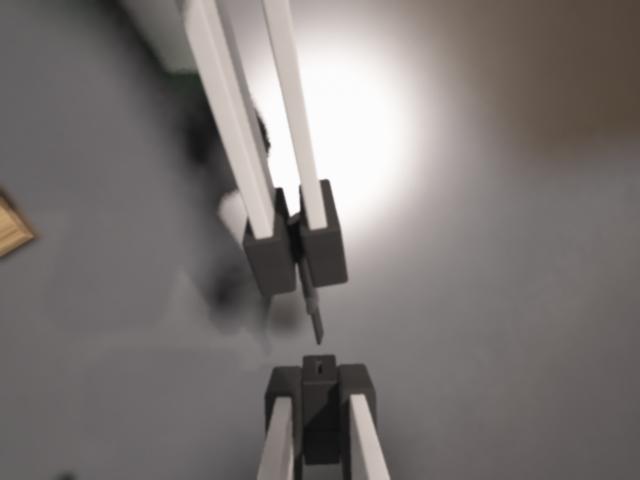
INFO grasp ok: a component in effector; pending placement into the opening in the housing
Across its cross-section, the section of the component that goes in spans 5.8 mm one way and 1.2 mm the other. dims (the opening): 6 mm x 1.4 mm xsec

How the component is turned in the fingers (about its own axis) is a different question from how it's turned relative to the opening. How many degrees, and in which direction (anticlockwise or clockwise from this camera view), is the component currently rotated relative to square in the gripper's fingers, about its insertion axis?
14°, clockwise
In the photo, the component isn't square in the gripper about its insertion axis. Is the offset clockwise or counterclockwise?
Clockwise
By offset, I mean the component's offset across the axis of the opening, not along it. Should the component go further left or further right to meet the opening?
left
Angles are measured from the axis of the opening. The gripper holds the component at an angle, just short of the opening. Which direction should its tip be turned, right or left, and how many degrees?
Left, 8 degrees
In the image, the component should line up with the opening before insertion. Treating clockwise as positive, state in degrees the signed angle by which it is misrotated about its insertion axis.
+14°
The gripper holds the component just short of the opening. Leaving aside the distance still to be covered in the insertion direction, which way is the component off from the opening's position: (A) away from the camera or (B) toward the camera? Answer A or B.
A
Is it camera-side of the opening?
No.
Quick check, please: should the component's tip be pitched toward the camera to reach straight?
Yes
